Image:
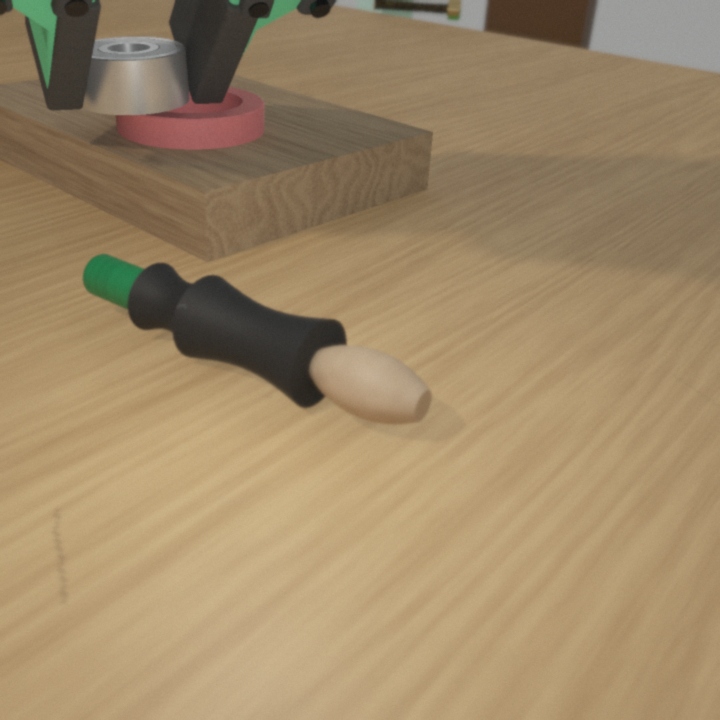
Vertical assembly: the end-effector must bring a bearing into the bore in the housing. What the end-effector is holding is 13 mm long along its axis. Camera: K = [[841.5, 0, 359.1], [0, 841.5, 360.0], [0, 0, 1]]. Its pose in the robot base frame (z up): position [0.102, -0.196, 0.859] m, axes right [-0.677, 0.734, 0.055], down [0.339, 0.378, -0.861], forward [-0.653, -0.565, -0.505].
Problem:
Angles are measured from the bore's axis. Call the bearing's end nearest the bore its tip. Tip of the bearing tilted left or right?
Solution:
Right
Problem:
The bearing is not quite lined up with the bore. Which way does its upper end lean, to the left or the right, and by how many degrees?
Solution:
To the left, 2.3°
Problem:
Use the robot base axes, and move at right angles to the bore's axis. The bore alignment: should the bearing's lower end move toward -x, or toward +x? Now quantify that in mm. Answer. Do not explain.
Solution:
-x, 15 mm
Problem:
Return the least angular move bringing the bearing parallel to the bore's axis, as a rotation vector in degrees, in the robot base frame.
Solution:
[-1, -2, 0]
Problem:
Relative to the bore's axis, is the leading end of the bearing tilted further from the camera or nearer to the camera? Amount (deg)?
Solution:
further, 0.7 deg
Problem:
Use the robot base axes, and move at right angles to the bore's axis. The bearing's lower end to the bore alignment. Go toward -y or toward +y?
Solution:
+y
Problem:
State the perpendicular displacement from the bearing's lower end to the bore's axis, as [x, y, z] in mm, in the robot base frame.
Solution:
[-15.4, 2.0, 0.0]
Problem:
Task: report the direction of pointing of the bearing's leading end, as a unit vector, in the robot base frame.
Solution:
[-0.04, 0.01, -1.00]
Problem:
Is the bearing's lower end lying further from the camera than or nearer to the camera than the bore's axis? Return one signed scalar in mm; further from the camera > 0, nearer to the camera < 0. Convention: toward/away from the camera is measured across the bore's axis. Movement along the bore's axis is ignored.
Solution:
-7
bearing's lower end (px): (135, 100)
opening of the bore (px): (190, 99)
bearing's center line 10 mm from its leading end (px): (130, 58)
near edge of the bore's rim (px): (192, 113)
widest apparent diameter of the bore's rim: 106 px
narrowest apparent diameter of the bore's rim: 25 px
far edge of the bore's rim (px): (188, 87)
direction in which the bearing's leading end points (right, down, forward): [-0.02, 0.85, 0.52]
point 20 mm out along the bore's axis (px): (186, 18)
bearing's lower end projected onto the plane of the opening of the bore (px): (135, 106)
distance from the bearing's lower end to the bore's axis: 16 mm
